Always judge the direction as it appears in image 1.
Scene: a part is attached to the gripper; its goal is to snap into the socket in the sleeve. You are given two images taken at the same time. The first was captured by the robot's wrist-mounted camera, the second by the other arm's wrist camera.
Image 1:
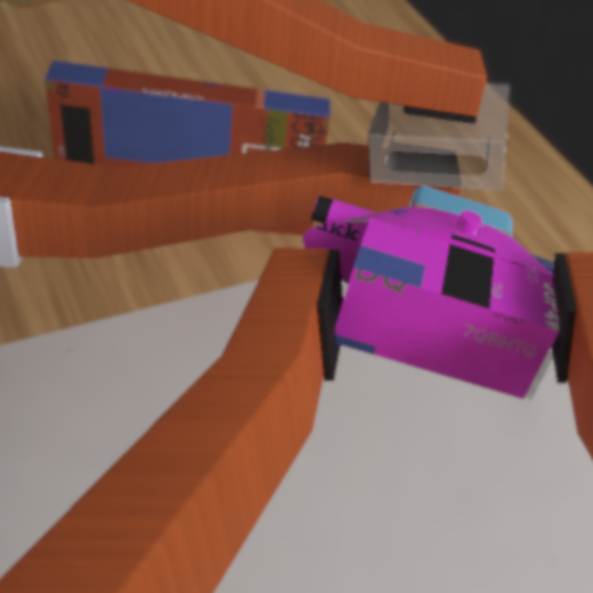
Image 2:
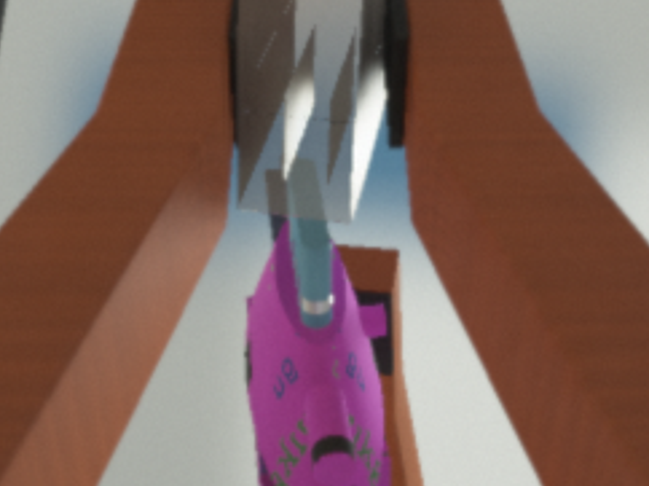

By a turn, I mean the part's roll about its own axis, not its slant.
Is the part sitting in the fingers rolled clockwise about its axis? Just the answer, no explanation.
yes
